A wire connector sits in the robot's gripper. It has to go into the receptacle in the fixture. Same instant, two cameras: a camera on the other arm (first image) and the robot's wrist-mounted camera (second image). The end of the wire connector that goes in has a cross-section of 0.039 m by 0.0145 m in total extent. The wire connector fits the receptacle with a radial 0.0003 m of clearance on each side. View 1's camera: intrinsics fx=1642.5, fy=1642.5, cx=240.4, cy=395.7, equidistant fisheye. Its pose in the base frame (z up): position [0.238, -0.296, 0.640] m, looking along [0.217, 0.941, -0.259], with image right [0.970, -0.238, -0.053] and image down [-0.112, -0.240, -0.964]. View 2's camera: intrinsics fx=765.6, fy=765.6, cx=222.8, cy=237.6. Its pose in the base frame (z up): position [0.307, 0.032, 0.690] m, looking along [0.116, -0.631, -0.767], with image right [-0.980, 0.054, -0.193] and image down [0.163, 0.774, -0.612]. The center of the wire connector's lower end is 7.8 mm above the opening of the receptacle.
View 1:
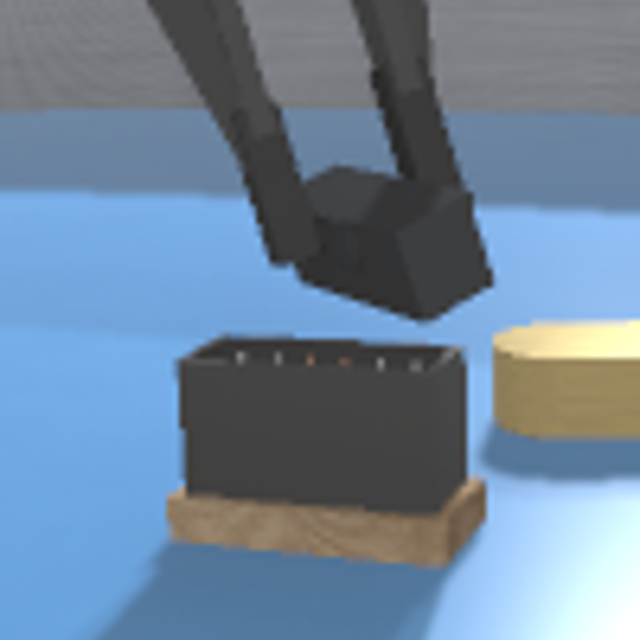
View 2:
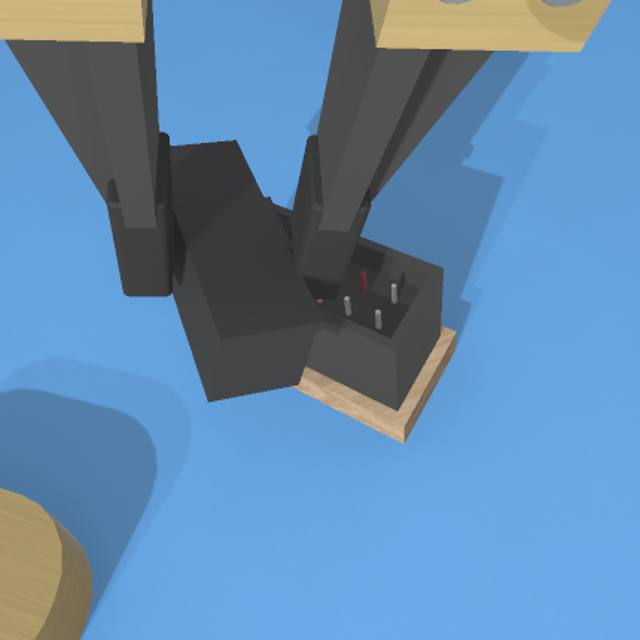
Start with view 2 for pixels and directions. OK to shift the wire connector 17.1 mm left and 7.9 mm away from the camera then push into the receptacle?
No. That move goes the wrong way. Tilt the wire connector's rear end 19° left and 3° toward the camera, pivoting on its lower end. Twist it 39° counterclockwise, as seen from its rear end. Move the wire connector 17.1 mm right and 7.9 mm away from the camera. Then guide it straight in.

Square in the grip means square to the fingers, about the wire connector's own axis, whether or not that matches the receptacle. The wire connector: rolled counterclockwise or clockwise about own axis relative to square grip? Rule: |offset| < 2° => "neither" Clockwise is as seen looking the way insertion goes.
Counterclockwise
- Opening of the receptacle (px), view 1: (321, 352)
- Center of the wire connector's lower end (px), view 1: (393, 284)
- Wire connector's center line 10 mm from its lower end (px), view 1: (375, 231)
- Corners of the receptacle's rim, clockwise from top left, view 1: (189, 357), (227, 336), (453, 347), (424, 370)
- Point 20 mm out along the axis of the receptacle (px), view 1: (315, 229)
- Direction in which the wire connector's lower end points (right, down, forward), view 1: [0.33, 0.85, 0.40]
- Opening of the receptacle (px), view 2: (309, 262)
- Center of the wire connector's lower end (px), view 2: (217, 297)
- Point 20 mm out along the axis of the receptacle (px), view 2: (296, 189)
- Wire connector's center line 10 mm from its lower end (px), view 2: (224, 256)
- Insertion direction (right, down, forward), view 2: [0.19, 0.61, 0.77]
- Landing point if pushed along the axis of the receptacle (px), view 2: (226, 321)
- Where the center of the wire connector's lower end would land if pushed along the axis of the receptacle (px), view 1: (395, 330)

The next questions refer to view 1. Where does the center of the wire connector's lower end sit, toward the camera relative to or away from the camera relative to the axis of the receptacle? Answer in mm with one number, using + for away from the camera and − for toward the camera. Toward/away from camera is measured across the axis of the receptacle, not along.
+14.2

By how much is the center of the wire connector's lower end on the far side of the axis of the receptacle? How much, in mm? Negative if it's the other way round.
+14.2
